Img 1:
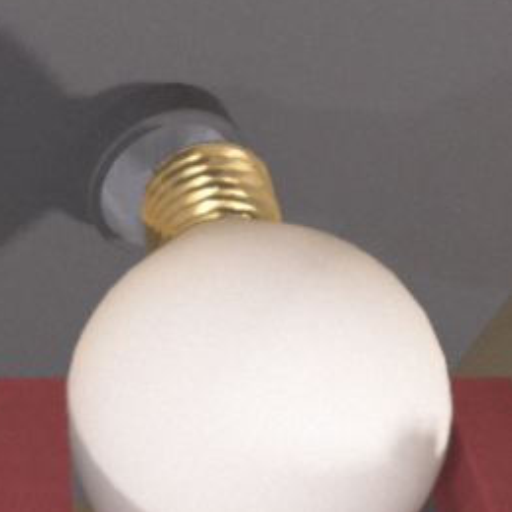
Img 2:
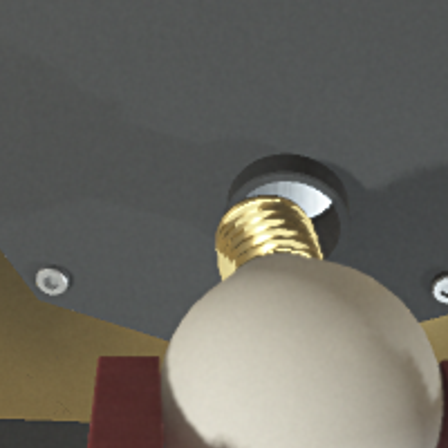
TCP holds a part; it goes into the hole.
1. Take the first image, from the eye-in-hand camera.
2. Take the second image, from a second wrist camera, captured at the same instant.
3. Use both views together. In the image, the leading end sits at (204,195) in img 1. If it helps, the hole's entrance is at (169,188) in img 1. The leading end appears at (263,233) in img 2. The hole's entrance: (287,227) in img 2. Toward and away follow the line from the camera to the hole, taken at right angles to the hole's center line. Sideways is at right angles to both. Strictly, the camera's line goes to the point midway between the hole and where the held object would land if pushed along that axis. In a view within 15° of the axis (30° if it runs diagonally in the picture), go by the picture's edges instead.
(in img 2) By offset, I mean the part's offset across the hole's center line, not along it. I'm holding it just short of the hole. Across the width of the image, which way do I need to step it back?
To the right.
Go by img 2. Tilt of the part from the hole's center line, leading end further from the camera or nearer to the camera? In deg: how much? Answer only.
Nearer, 1.7°
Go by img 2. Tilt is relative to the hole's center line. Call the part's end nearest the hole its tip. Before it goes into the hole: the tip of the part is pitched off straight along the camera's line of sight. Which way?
Toward the lens
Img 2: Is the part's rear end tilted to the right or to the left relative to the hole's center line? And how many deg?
Right, 10.8°
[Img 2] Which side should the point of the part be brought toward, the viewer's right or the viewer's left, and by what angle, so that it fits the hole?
The viewer's right, 10.8°
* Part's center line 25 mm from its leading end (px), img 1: (230,321)
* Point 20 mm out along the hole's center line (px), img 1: (217,285)
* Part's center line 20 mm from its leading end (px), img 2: (280,308)
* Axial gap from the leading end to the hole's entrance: 2.5 mm
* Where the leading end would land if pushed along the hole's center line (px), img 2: (264,225)
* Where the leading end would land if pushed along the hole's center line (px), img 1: (198,184)
